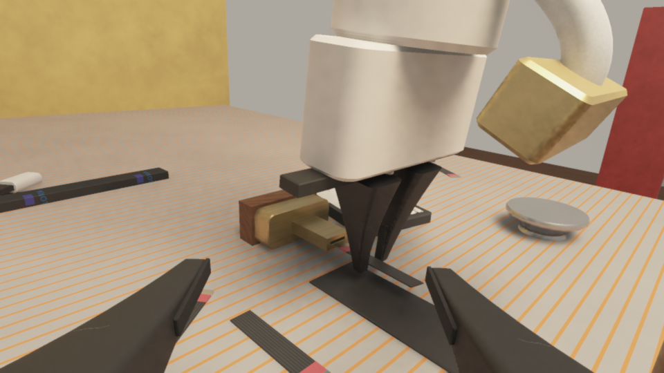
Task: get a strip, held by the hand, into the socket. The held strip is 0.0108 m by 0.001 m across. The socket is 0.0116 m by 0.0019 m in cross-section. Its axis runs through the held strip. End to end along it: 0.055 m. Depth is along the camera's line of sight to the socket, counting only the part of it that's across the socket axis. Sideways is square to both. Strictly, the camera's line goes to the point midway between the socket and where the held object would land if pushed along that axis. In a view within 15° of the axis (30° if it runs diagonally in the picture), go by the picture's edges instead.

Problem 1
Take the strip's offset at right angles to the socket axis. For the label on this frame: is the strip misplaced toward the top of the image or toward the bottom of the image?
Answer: Bottom
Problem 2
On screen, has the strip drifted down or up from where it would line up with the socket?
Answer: Down
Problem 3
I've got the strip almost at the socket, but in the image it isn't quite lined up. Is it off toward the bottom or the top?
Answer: bottom
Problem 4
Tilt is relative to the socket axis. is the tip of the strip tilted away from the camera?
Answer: yes
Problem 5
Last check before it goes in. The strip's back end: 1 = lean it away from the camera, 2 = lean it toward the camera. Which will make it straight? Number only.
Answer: 1
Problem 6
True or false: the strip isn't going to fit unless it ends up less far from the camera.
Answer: True
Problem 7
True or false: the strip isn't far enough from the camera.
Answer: False
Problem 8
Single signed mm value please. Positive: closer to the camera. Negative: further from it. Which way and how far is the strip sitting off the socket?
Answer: -3
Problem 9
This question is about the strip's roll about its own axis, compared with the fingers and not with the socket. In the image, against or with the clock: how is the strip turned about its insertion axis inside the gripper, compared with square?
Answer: with the clock
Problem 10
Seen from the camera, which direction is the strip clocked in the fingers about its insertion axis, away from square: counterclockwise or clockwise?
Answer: clockwise
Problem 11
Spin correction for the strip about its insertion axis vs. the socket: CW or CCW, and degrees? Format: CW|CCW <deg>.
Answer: CCW 10
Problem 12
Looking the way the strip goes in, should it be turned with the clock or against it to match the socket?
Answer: Against it
